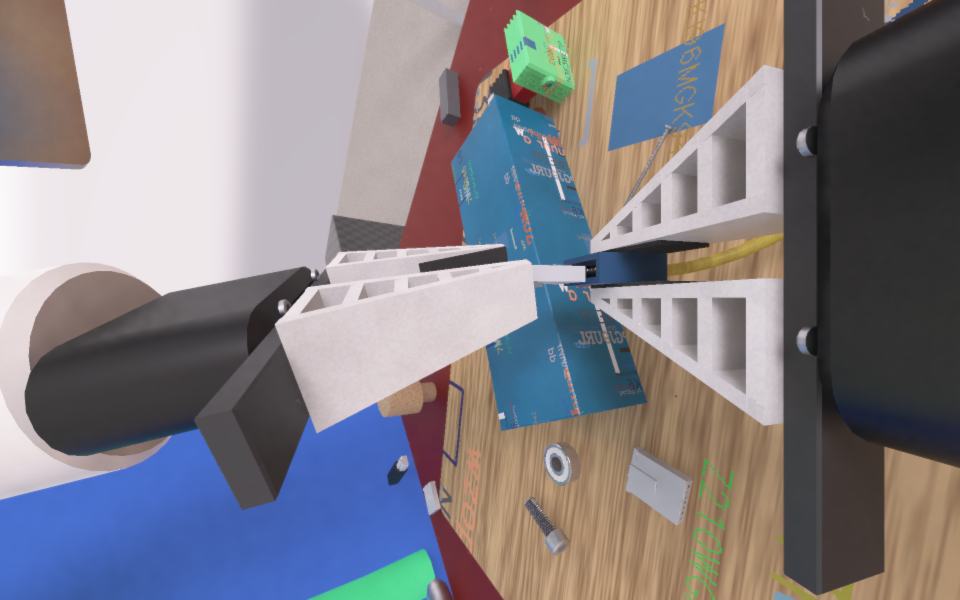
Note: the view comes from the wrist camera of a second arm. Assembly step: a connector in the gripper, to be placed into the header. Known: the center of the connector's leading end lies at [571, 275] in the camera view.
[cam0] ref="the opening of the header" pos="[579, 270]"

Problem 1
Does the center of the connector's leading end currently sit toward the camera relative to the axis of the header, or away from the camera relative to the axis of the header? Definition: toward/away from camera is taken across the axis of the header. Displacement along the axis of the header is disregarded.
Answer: Away

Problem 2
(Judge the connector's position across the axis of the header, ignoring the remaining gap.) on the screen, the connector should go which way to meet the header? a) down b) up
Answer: b

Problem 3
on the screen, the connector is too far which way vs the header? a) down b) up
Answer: a

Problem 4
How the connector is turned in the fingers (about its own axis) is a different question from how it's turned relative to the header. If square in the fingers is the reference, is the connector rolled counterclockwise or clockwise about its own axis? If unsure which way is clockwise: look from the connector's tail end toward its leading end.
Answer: Counterclockwise
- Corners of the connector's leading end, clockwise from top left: [558, 270], [585, 266], [585, 281], [558, 284]
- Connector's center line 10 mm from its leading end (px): [543, 275]
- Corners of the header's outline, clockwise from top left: [566, 265], [596, 258], [596, 276], [566, 280]
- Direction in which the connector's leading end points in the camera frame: [0.98, 0.00, 0.21]
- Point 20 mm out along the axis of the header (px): [523, 269]
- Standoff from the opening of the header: 2 mm
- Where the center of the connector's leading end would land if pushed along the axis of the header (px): [576, 276]
